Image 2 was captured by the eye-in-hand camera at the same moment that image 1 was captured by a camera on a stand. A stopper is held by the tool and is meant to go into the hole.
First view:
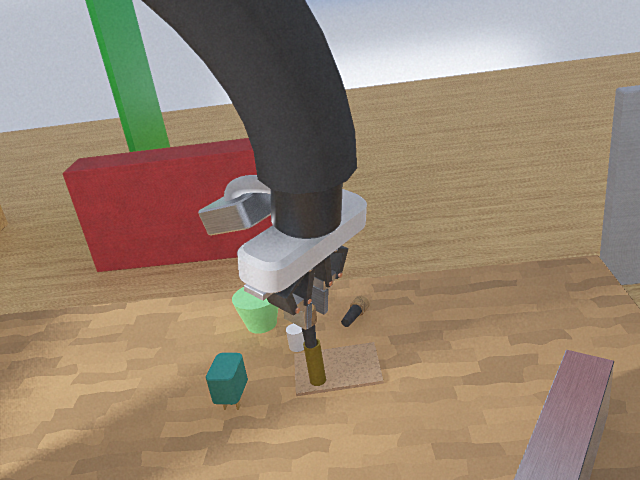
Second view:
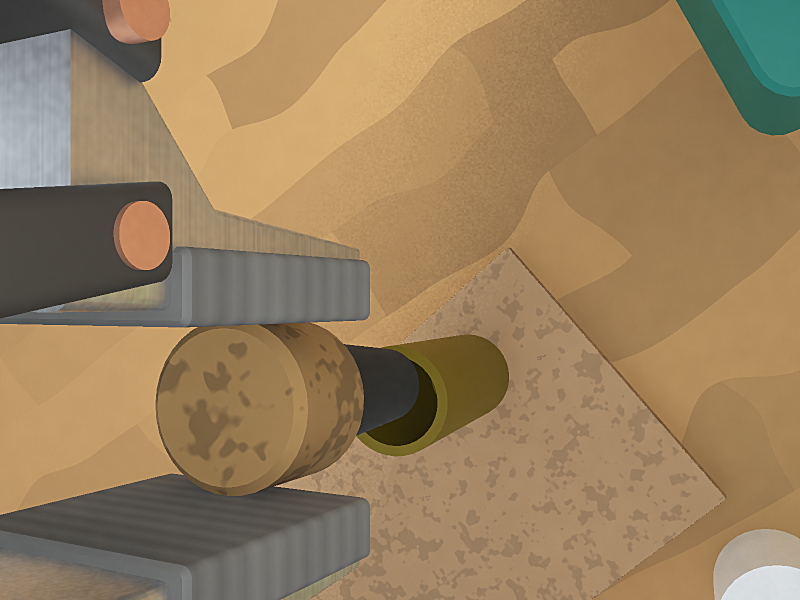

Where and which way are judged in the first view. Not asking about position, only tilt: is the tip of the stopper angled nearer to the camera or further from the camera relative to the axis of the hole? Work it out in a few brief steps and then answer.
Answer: Tip at (311,344)
10 mm back along its center line: (309,336)
If it were straight, that would be at (309,335)
The difference has a component of 0.4 px nearer to the camera
At about 0.67 px/mm, that's 0.4 / 0.67 = 0.6 mm
Its rear end leans asin(0.6 / 10) = 3° that way, so its tip points further from the camera
=> Further

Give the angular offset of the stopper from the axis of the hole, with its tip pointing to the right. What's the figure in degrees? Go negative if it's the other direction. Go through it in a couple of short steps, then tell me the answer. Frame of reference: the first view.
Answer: Tip at (311,344)
10 mm back along its center line: (309,336)
If it were straight, that would be at (309,335)
The difference has a component of 0.2 px to the right
At about 1.11 px/mm, that's 0.2 / 1.11 = 0.2 mm
Its rear end leans asin(0.2 / 10) = 1° that way, so its tip points to the left
=> -1

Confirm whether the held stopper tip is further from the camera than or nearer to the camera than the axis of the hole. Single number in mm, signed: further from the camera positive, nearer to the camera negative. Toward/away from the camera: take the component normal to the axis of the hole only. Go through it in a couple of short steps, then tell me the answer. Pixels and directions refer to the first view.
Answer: The first view: tip at (311,344), hole at (311,343)
The second view: tip at (385,384), hole at (394,401)
Let g be the gap along the axis, d the offset away from the first view's camera, and s the offset to the right in the first view
s ≈ -0.8 mm
In the first view it looks -1.1 mm out along the axis: 0.8 g + 0.6 d = -1.1
In the second view it looks -2.6 mm across the axis (down is positive): 0.91 d + 0.41 s = -2.6
Solving: g = 0.5 mm, d = -2.5 mm
=> -2.5
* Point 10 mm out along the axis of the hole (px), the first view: (310,334)
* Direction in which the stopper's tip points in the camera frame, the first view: [0.11, 0.85, 0.52]
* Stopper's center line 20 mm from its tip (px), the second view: (322,393)
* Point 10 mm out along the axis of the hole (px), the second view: (370,409)
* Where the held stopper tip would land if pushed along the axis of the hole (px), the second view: (386,384)
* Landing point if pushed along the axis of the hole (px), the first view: (311,345)

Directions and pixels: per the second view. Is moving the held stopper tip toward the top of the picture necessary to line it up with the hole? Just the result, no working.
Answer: No

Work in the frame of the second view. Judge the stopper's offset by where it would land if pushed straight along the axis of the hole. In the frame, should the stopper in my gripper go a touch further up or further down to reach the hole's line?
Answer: down
